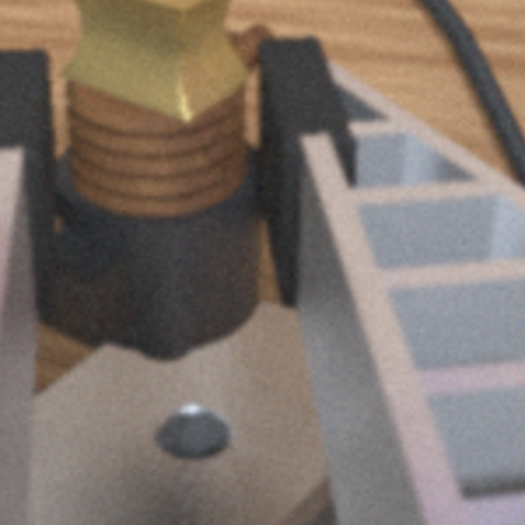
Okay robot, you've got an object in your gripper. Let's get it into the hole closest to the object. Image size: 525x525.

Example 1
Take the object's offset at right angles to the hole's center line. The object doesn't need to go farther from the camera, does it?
No, it doesn't.

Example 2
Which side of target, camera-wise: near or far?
Far.

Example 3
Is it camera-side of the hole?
No.

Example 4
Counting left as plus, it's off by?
3 mm
